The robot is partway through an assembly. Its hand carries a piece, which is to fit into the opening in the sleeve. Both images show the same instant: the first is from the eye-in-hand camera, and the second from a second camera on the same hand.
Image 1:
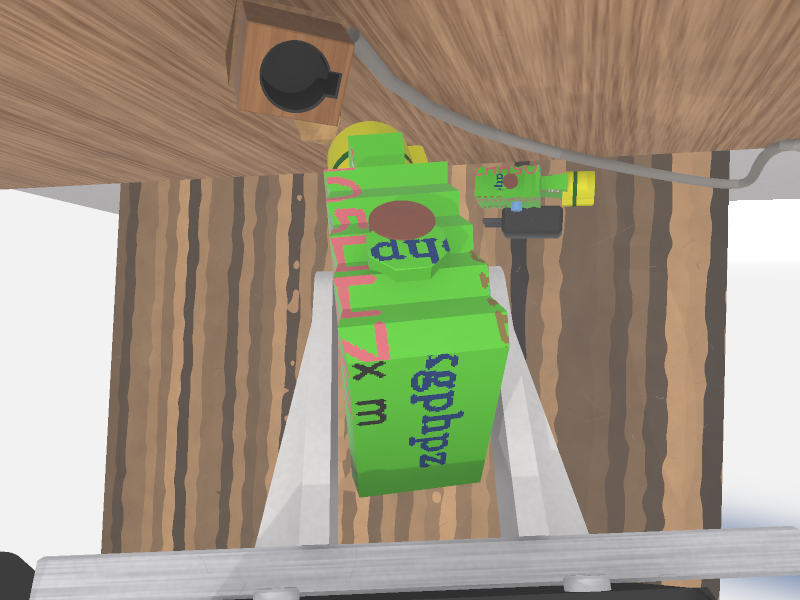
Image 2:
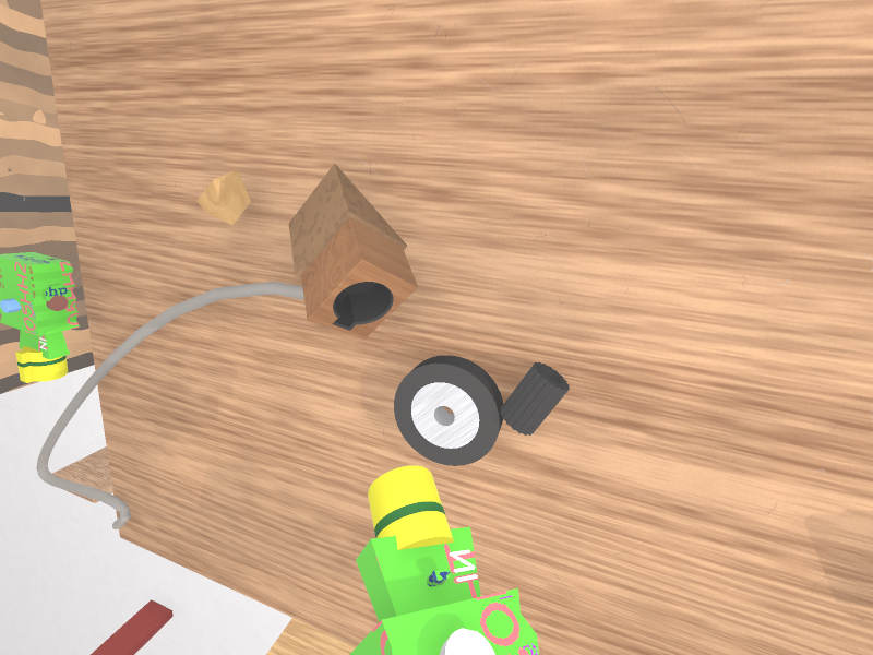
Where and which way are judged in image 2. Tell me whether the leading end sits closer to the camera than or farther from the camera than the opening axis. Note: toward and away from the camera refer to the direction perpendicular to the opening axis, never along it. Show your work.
Image 2: leading end at (400, 483), opening at (363, 304)
Image 1: leading end at (368, 157), opening at (295, 78)
Let g be the gap along the axis, d the offset away from image 2's camera, and s the offset to the right in image 2
s ≈ -2.7 mm
In image 2 it looks 49.5 mm out along the axis: 0.73 g + 0.68 d + 0.01 s = 49.5
In image 1 it looks 8.7 mm across the axis (right is positive): 0.96 d - 0.29 s = 8.7
Solving: g = 60.2 mm, d = 8.2 mm
Answer: Farther
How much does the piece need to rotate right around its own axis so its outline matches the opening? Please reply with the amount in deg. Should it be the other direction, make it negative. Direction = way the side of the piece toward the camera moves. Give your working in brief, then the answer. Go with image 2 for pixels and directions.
Across its leading end, its midline runs from (371, 485) to (427, 482)
Matched to the opening, that would run from (375, 480) to (422, 487)
So it's rolled about 16° left
Answer: 16
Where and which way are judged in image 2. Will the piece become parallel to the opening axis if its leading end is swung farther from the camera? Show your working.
If it were straight, the piece would be seen about 71° from end-on
It's seen about 64° from end-on
Its back end leans 71 - 64 = 7° closer to the camera, so its leading end points farther from the camera
Answer: No
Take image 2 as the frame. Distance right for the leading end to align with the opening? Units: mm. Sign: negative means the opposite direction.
2.7
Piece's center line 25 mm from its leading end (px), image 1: (382, 225)
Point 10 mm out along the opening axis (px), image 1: (300, 89)
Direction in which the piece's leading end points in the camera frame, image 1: [-0.14, -0.69, 0.71]
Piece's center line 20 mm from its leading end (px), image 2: (420, 562)
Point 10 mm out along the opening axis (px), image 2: (369, 325)
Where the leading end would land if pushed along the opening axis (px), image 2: (360, 321)
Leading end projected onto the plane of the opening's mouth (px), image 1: (323, 68)
